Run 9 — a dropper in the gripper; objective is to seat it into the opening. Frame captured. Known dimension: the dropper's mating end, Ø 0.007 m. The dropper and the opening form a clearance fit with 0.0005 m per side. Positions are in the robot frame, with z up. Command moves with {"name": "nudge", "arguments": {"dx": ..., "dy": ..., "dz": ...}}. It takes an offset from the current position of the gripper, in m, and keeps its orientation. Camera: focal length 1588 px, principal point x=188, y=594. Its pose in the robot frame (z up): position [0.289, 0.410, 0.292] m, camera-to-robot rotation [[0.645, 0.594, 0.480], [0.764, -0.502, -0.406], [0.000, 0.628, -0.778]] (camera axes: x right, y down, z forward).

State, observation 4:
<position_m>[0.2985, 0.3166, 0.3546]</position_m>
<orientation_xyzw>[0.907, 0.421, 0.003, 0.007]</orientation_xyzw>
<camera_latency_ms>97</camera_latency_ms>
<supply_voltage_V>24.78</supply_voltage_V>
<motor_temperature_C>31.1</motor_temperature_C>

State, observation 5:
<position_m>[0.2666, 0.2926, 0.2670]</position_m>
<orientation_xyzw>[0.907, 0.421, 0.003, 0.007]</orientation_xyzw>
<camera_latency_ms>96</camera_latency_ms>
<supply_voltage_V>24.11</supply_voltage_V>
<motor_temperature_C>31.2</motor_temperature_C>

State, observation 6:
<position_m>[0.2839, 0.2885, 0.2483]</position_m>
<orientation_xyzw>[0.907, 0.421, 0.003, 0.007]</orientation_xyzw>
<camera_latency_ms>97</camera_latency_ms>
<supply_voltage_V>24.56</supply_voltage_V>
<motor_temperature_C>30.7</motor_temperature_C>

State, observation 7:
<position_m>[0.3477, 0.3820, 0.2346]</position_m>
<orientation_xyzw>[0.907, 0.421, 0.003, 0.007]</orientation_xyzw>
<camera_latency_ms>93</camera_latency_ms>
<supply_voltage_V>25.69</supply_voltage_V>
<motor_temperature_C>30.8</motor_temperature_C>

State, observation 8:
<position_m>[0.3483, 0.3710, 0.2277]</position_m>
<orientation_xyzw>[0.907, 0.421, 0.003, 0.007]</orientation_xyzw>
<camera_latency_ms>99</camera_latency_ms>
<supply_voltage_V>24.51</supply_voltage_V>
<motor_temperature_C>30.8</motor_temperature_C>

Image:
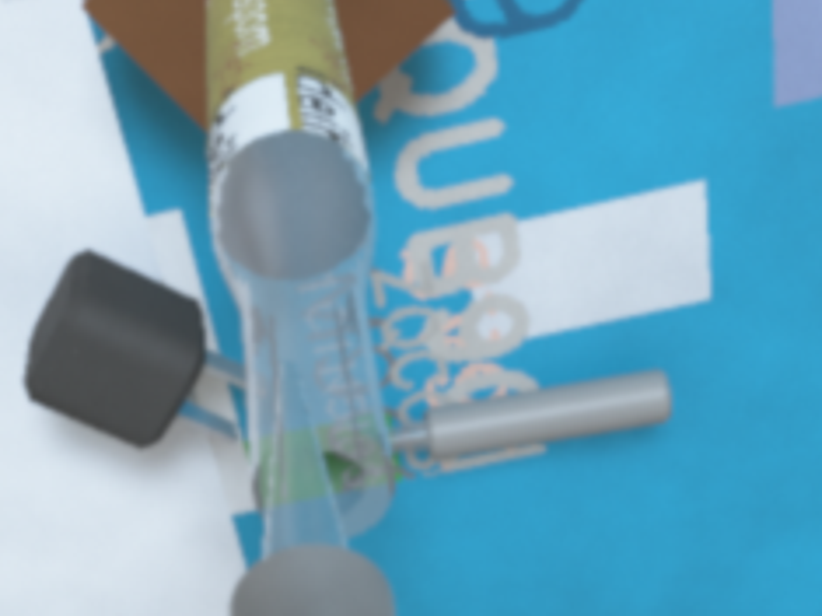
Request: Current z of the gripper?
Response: 0.2277
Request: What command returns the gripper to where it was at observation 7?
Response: {"name": "nudge", "arguments": {"dx": -0.0006, "dy": 0.0110, "dz": 0.0069}}
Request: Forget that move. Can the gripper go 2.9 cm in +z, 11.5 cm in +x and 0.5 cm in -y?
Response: {"name": "nudge", "arguments": {"dx": 0.1150, "dy": -0.0050, "dz": 0.0290}}
